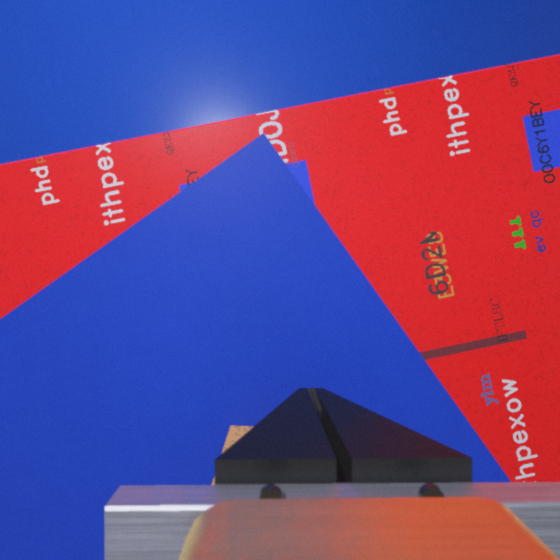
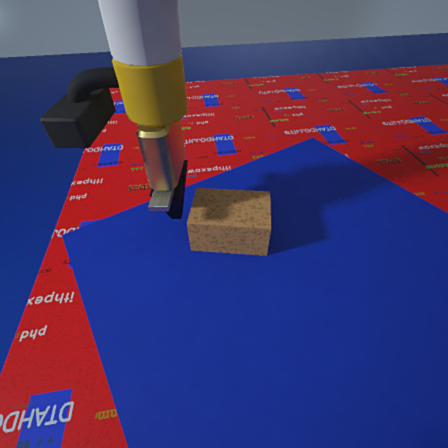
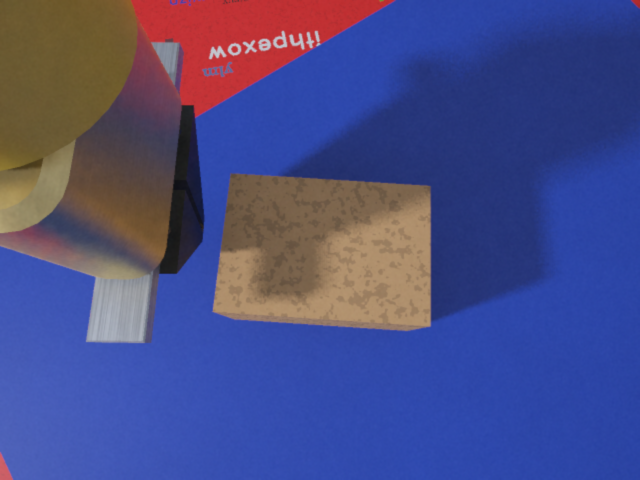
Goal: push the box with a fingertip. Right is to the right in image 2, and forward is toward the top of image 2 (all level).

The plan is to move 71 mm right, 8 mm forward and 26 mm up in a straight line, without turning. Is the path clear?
No.
